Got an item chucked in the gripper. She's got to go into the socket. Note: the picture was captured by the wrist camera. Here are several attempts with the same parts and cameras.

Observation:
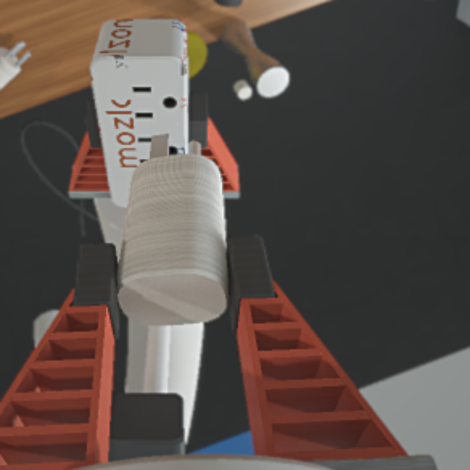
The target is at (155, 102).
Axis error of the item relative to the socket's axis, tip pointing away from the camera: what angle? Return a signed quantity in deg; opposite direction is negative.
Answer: 3
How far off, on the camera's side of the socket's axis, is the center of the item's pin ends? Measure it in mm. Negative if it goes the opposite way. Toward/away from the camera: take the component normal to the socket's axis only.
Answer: 1
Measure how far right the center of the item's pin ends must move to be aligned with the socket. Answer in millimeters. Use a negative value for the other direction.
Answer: -10
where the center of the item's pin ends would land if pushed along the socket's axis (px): (179, 103)

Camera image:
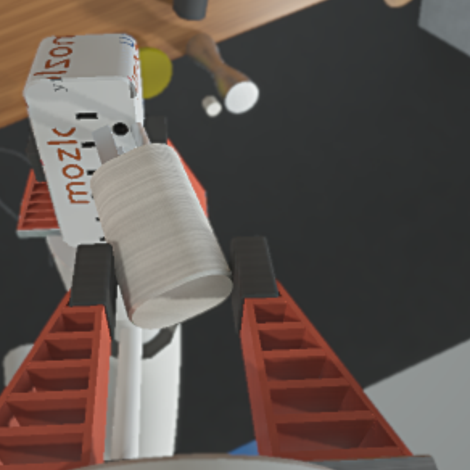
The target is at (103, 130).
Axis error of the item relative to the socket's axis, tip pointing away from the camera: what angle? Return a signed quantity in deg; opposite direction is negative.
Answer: -6
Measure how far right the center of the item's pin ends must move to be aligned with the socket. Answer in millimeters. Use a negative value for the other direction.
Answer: -6
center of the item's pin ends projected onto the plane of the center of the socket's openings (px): (121, 129)

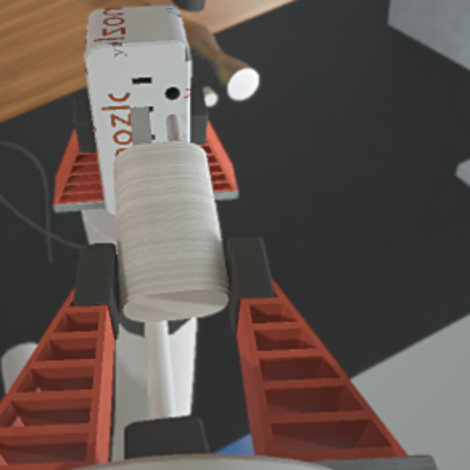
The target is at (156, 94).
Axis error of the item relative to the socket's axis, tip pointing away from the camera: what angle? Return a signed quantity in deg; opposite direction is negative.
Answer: -14
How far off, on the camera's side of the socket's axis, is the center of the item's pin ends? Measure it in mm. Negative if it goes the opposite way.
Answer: 1
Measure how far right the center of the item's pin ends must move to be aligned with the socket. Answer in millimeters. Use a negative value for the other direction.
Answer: 2
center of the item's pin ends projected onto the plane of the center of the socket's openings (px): (152, 92)
